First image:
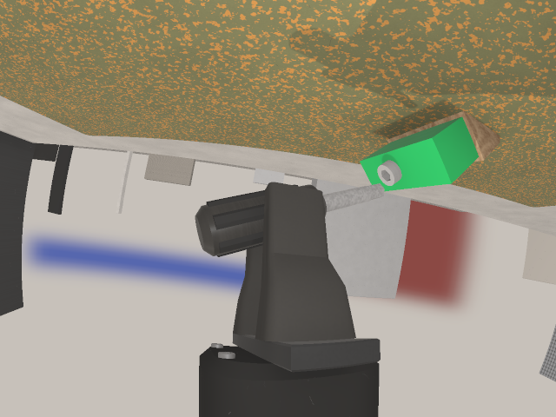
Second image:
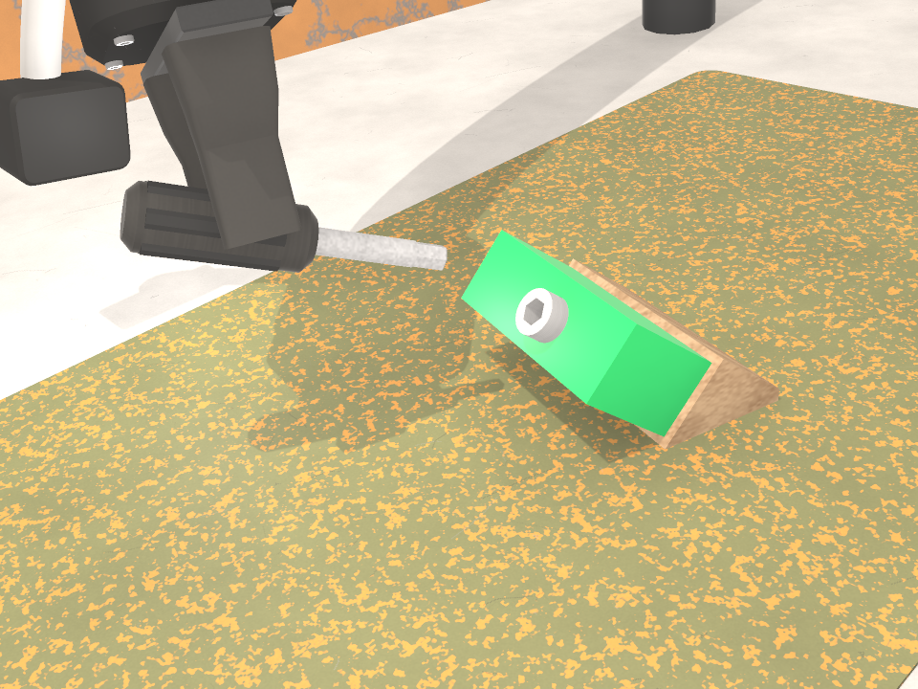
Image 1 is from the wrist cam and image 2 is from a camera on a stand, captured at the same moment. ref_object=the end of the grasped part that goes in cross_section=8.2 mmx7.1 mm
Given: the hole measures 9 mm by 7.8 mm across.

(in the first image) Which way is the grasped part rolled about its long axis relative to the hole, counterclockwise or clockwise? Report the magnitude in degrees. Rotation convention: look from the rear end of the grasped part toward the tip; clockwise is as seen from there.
8° counterclockwise

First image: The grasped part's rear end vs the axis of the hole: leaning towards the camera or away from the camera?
towards

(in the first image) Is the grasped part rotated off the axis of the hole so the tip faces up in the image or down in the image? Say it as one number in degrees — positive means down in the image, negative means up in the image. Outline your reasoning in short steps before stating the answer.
Tip at [379, 190]
50 mm back along its center line: [301, 209]
If it were straight, that would be at [305, 242]
The difference has a component of 29.1 px up in the image
At about 2.2 px/mm, that's 29.1 / 2.2 = 13.2 mm
Its rear end leans asin(13.2 / 50) = 15° that way, so its tip points down in the image
Answer: 15

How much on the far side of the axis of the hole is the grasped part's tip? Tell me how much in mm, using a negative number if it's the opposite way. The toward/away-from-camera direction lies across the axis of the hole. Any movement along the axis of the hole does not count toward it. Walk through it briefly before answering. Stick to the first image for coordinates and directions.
The first image: tip at [379, 190], hole at [385, 175]
The second image: tip at [443, 258], hole at [533, 311]
Let g be the gap along the axis, d the offset away from the first image's camera, and s the offset downward in the first image
s ≈ 5.2 mm
In the first image it looks 7.2 mm out along the axis: 0.81 g + 0.58 d - 0.01 s = 7.2
In the second image it looks 32.1 mm out along the axis: 0.75 g - 0.65 d + 0.08 s = 32.1
Solving: g = 24.0 mm, d = -21.0 mm
Answer: -21.0
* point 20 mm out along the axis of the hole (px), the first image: [364, 190]
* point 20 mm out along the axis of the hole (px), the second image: [487, 289]
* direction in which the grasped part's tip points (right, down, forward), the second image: [0.92, 0.10, 0.38]
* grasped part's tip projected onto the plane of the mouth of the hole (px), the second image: [497, 284]
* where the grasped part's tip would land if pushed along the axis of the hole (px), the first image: [407, 170]
